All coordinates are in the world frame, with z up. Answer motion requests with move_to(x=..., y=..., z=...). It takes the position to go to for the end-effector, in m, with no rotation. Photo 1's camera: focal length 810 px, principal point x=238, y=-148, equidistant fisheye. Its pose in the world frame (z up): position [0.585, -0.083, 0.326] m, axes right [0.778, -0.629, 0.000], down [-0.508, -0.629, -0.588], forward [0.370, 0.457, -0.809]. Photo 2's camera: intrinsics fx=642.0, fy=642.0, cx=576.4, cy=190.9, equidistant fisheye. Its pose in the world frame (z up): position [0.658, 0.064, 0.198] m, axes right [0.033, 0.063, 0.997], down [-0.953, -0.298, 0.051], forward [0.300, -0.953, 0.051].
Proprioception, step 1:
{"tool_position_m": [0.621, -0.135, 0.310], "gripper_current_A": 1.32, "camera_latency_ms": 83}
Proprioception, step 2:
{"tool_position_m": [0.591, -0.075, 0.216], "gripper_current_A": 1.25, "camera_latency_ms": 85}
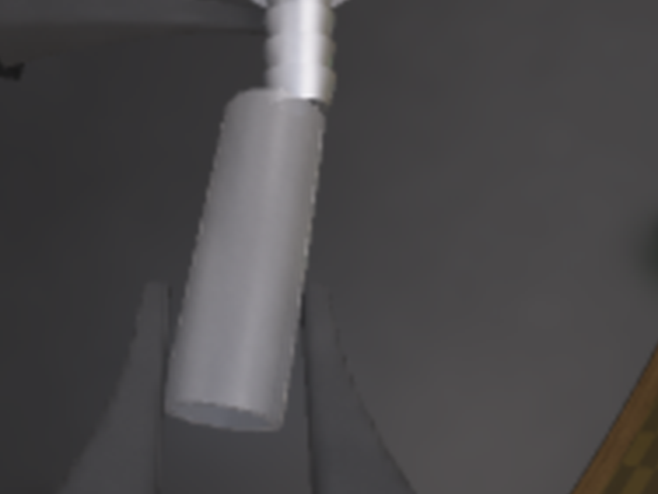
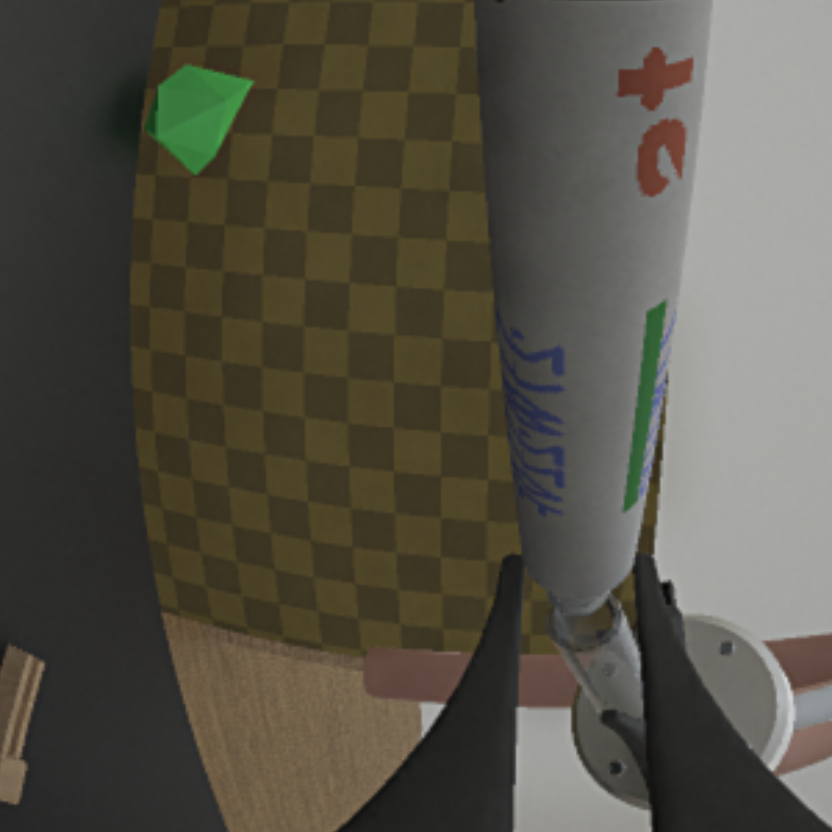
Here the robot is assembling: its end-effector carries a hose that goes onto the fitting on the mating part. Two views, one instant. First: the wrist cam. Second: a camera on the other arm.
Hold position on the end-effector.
move_to(x=0.591, y=-0.075, z=0.216)
